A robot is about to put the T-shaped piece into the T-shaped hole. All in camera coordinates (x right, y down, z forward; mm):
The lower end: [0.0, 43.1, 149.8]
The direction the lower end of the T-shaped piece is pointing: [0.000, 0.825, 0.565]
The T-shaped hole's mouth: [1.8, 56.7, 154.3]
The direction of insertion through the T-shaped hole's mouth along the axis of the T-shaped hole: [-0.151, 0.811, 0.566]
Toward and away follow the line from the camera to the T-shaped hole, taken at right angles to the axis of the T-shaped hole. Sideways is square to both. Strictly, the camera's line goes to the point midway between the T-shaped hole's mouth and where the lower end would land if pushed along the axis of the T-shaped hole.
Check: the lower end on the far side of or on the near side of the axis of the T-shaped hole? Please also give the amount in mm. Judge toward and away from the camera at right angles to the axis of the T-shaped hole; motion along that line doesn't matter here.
far side, 3.3 mm

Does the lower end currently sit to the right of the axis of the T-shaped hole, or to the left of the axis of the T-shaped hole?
left

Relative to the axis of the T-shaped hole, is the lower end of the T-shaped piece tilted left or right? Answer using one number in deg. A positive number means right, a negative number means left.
9
